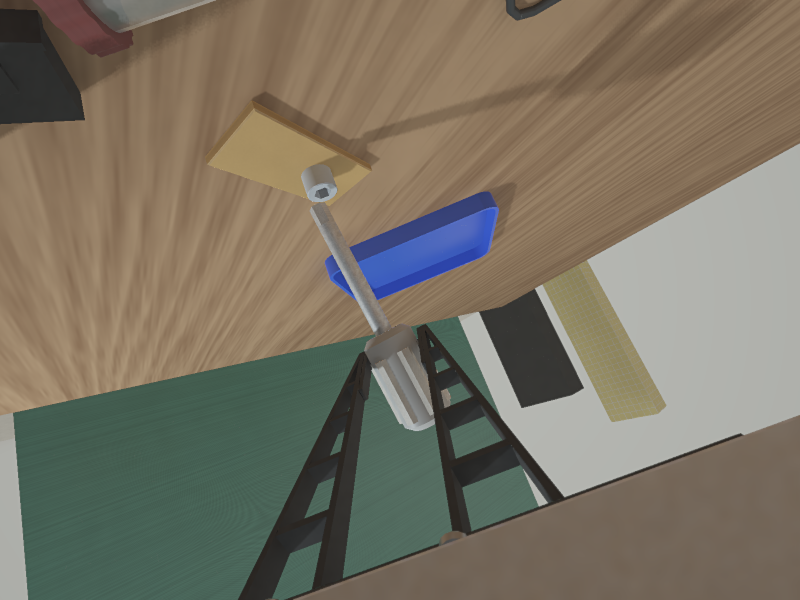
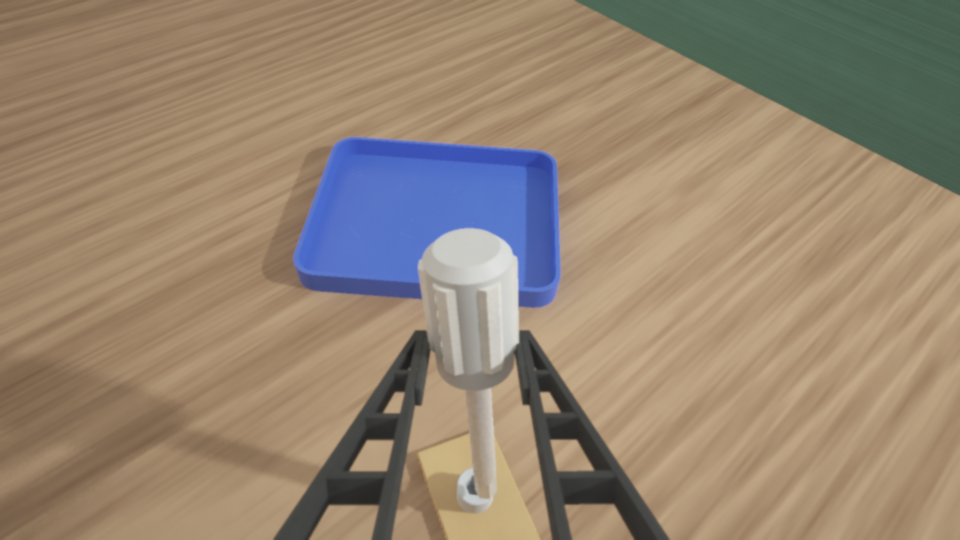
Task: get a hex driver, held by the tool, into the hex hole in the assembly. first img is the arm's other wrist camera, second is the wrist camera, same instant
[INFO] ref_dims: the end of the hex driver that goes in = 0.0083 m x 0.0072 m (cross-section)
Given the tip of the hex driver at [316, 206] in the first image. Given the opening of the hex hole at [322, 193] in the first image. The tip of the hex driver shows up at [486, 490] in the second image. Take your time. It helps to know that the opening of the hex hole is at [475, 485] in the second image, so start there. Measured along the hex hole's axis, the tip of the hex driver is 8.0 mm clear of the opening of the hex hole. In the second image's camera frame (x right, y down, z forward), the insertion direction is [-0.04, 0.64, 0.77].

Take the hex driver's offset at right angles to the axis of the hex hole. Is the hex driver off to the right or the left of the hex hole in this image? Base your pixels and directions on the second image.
The right

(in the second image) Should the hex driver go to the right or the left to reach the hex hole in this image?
The left

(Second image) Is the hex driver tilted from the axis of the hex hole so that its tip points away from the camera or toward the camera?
Toward

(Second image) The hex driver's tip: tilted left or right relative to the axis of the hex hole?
Right

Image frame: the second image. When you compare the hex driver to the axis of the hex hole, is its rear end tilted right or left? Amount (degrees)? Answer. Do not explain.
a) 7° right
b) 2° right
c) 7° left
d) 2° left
c

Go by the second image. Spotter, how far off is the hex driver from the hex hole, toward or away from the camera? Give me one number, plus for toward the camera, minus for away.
+4.2 mm

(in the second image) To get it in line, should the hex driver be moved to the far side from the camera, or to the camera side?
To the far side from the camera, 4.2 mm.
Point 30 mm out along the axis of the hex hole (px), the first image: [342, 247]
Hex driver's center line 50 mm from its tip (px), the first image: [367, 300]
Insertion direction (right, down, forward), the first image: [-0.35, -0.90, 0.26]
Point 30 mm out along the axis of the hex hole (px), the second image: [478, 455]
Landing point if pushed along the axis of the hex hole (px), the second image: [485, 497]
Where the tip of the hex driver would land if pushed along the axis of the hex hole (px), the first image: [312, 191]
